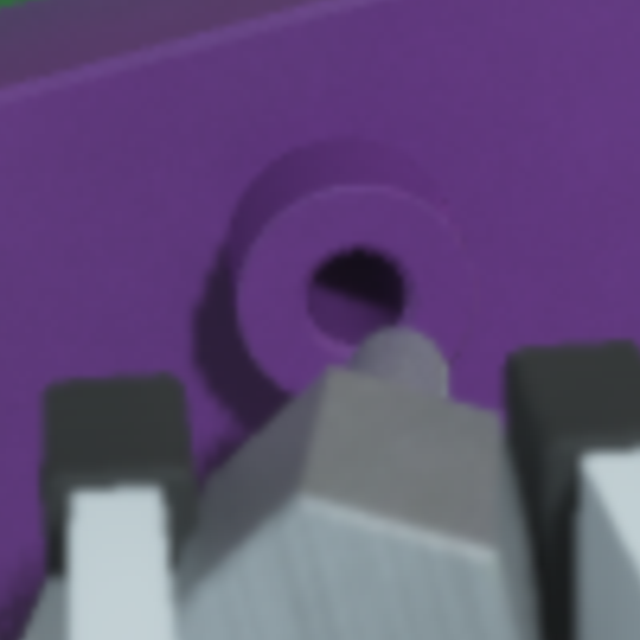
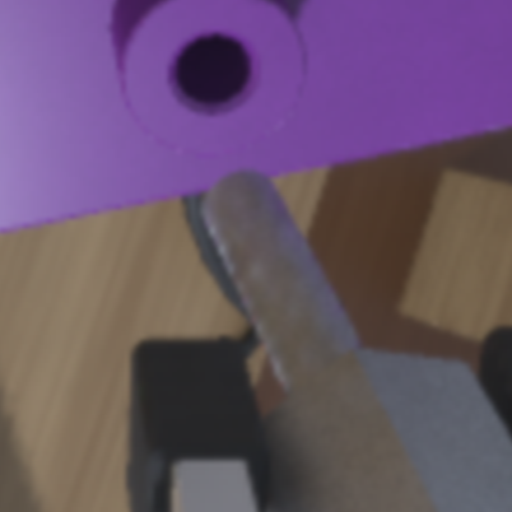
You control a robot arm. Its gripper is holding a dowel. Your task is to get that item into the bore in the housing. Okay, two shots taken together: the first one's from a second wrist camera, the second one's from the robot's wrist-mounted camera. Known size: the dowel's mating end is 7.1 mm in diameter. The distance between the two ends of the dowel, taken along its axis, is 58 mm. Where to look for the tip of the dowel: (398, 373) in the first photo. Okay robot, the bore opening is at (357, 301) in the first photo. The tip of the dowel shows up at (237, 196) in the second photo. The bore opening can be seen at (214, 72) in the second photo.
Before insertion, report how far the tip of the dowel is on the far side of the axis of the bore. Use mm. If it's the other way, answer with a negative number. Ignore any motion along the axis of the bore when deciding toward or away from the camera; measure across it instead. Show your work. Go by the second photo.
The second photo: tip at (237, 196), bore at (214, 72)
The first photo: tip at (398, 373), bore at (357, 301)
Let g be the gap along the axis, d the offset away from the second photo's camera, and s the offset to the right in the second photo
s ≈ -1.4 mm
In the second photo it looks 11.3 mm out along the axis: 0.43 g + 0.9 d + 0.01 s = 11.3
In the first photo it looks 5.7 mm out along the axis: 0.36 g - 0.93 d + 0.07 s = 5.7
Solving: g = 21.7 mm, d = 2.2 mm
=> 2.2

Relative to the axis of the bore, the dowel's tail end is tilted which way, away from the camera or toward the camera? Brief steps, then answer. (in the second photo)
Tip at (237, 196)
30 mm back along its center line: (345, 412)
If it were straight, that would be at (290, 382)
The difference has a component of 48.8 px away from the camera
At about 10.41 px/mm, that's 48.8 / 10.41 = 4.7 mm
Its tail end leans asin(4.7 / 30) = 9° that way, so its tip points toward the camera
=> Away

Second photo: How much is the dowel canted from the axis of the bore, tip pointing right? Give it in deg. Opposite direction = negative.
-7
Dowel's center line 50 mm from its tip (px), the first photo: (357, 626)
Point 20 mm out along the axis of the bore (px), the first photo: (386, 397)
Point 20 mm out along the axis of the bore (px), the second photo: (242, 162)
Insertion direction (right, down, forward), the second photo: [-0.01, -0.40, 0.92]
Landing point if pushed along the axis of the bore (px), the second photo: (207, 95)
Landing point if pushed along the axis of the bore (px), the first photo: (364, 270)

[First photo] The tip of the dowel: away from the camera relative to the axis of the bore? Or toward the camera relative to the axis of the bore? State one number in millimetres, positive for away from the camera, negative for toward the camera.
-2.3

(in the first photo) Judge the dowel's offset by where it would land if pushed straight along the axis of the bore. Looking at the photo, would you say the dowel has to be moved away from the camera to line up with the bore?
Yes
